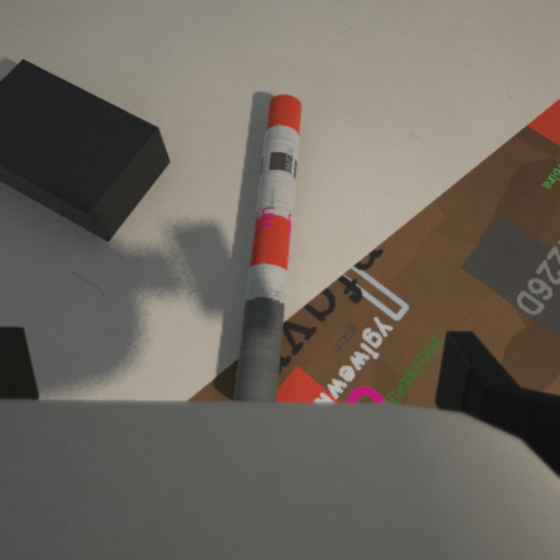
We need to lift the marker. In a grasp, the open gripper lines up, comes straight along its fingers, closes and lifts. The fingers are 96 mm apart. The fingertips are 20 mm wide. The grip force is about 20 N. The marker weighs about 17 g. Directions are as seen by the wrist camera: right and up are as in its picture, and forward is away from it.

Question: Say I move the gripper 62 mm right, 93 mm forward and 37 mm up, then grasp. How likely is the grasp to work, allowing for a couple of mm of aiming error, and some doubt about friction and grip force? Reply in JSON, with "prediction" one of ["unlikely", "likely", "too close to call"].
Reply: {"prediction": "unlikely"}

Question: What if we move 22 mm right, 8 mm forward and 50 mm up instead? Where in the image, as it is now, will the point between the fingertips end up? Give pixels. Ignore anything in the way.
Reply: (325, 159)

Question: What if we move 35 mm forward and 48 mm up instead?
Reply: (246, 189)

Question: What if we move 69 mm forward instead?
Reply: (252, 333)

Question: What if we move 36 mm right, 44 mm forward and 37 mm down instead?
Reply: (358, 457)
